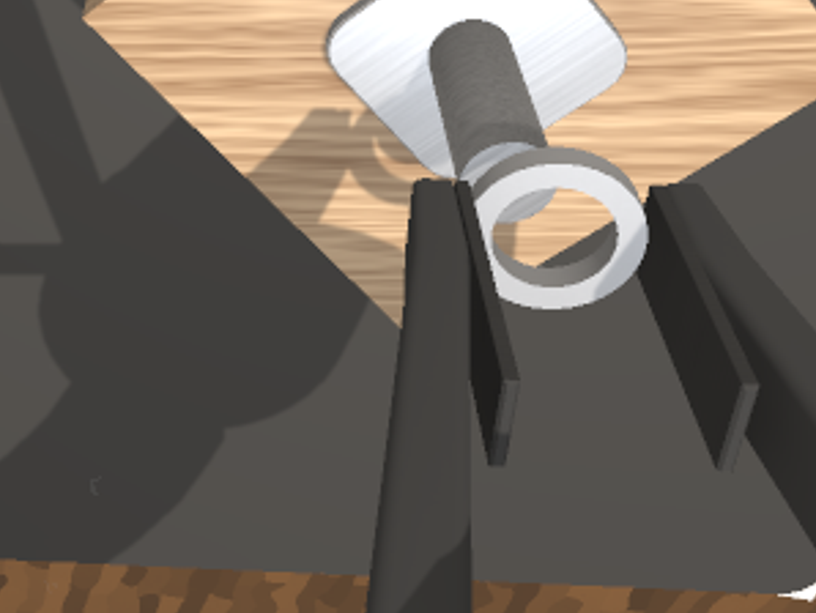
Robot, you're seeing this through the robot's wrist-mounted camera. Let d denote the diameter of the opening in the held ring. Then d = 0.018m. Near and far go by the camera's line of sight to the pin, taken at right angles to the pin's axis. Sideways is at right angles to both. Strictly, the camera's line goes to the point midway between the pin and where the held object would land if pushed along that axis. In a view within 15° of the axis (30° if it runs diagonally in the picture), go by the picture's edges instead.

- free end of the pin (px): (508, 183)
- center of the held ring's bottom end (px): (550, 219)
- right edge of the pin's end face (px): (557, 169)
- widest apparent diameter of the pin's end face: 100 px
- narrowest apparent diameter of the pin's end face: 79 px
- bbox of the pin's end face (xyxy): [459, 142, 558, 222]
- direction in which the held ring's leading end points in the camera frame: [0.11, -0.49, 0.86]
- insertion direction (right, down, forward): [0.01, -0.50, 0.86]

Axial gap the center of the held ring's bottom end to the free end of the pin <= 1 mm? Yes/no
no
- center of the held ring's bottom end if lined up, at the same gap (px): (524, 237)

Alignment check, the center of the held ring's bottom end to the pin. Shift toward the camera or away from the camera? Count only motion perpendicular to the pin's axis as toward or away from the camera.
away

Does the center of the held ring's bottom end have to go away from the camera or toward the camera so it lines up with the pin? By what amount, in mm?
away, 1.9 mm

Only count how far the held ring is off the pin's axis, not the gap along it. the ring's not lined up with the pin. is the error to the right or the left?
to the right

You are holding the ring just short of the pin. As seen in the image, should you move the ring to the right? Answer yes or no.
No

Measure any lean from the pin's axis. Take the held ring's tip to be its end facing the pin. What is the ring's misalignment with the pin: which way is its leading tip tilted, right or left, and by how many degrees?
Right, 5 degrees

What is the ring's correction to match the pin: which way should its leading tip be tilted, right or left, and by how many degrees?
Left, 5 degrees

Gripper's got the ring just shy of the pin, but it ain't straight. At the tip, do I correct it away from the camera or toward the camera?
Toward
